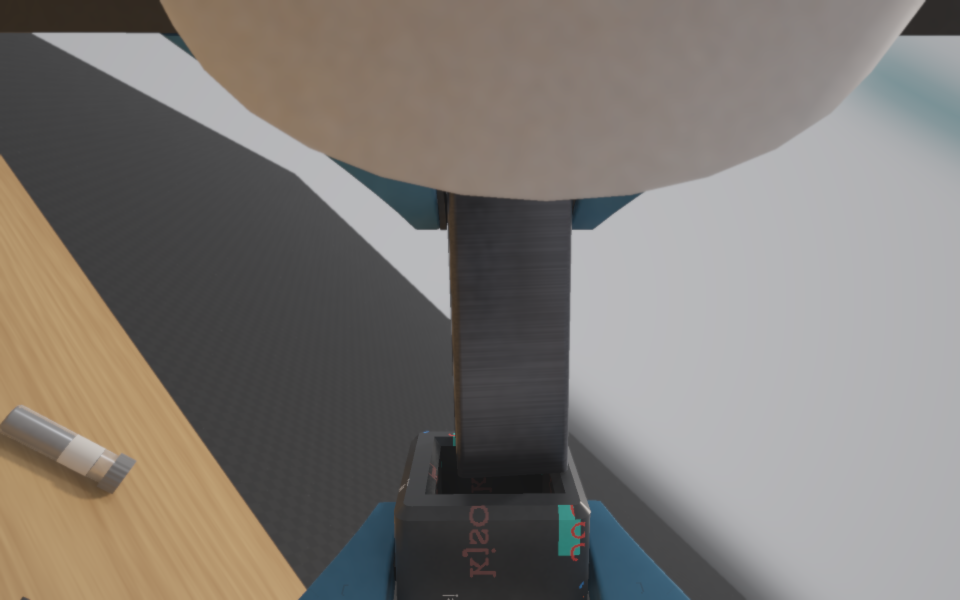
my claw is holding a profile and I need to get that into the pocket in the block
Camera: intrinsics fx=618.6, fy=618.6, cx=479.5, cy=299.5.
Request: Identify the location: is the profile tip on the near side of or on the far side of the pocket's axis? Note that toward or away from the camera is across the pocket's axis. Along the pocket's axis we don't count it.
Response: far side
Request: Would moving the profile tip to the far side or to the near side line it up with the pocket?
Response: near side
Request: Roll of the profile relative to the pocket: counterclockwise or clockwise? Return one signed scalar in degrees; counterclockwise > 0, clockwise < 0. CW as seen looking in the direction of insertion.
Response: 4
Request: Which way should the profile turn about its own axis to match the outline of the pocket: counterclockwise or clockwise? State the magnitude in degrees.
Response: clockwise, 4°
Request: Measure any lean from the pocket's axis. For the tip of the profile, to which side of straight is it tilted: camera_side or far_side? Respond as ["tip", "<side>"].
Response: ["tip", "far_side"]
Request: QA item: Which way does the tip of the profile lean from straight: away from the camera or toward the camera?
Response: The tip leans 4° away from the camera.
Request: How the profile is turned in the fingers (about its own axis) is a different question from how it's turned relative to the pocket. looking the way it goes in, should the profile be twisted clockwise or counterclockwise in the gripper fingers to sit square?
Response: clockwise
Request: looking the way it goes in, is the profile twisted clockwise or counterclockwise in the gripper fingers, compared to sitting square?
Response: counterclockwise
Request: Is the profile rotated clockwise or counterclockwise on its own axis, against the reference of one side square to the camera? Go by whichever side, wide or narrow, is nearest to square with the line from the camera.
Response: counterclockwise
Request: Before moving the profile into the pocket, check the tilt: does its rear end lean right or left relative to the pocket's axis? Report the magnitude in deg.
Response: left, 1°
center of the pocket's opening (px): [493, 462]
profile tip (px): [507, 447]
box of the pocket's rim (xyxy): [433, 438, 556, 490]
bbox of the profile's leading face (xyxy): [454, 421, 569, 478]
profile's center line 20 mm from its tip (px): [506, 350]
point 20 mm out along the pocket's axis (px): [493, 359]
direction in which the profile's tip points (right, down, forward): [0.02, 0.96, 0.27]
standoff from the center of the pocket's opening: 1.0 mm
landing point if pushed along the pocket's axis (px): [507, 452]
